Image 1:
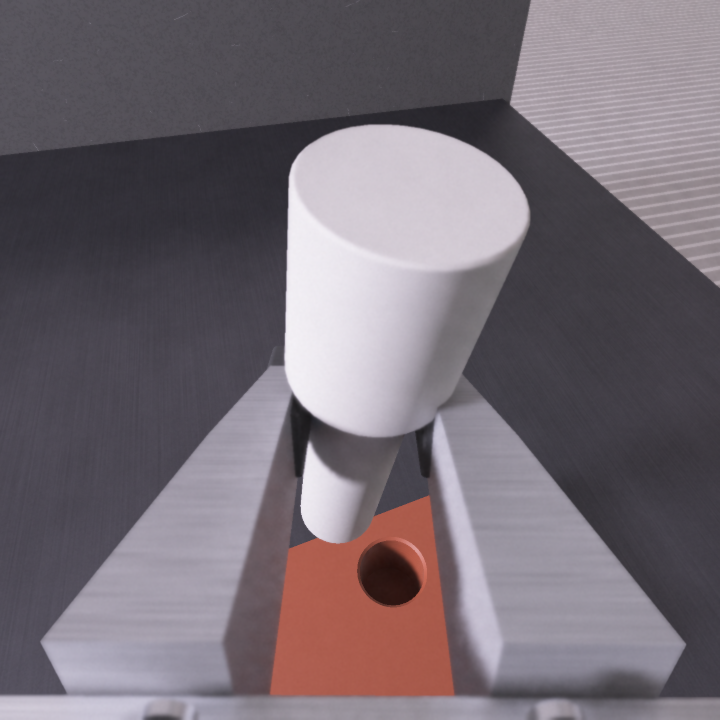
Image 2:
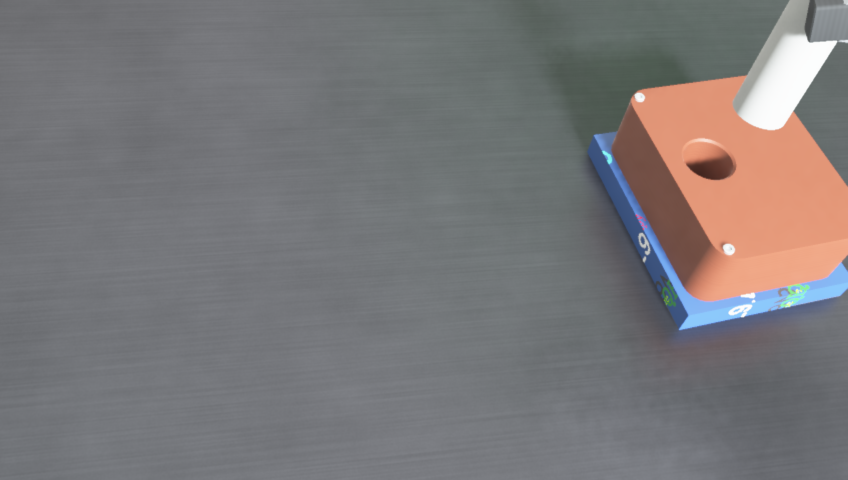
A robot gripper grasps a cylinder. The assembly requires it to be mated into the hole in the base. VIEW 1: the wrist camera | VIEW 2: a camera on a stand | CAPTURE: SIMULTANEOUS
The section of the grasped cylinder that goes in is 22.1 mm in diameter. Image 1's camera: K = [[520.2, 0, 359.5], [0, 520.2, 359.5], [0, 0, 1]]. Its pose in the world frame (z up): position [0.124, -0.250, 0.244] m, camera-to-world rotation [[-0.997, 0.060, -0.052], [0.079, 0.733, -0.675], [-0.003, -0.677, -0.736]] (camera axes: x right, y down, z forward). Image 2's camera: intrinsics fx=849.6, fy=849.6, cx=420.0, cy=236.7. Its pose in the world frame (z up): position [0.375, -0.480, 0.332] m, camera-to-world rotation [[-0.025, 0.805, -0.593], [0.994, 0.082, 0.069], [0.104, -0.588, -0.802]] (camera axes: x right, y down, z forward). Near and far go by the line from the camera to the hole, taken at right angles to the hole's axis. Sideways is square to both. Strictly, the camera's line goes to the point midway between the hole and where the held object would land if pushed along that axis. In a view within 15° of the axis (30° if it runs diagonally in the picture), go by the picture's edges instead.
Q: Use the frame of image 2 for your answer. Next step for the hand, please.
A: Tilt the cylinder's tail end 8° towards the camera, pivoting on its tip. Shift the cylinder 8.0 mm left and 16.6 mm away from the camera. Then push it straight in.

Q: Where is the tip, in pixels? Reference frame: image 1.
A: (337, 506)

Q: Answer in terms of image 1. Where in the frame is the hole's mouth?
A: (392, 570)

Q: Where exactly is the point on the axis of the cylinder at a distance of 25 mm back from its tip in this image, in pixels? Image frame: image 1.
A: (346, 468)

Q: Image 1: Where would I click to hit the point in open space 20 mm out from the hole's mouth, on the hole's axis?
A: (394, 548)

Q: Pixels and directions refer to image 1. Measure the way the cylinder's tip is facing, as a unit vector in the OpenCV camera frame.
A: [-0.13, 0.62, 0.77]

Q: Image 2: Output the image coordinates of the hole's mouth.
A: (708, 159)

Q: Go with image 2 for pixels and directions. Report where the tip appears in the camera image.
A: (758, 111)

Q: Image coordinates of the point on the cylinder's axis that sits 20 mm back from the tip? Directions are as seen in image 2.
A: (782, 71)

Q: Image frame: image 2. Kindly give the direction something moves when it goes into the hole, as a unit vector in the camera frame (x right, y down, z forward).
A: [-0.10, 0.59, 0.80]

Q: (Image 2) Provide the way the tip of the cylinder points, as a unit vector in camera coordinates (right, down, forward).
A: [-0.18, 0.67, 0.71]

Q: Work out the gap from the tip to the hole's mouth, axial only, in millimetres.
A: 49.6

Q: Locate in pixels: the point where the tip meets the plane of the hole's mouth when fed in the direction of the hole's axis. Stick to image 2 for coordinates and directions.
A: (712, 189)

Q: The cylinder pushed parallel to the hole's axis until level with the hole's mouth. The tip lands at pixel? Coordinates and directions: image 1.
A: (342, 569)

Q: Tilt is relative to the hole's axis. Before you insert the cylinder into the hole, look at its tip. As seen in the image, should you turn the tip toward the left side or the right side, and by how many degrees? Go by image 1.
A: The right side, 8 degrees

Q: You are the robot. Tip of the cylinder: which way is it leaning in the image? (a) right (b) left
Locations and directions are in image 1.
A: b
